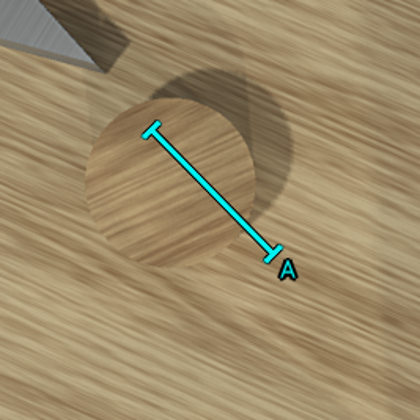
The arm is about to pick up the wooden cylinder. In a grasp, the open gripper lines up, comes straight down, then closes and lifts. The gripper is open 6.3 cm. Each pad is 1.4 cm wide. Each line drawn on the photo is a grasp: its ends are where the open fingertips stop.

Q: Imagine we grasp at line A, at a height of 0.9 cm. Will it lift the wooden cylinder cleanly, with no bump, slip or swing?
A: No.
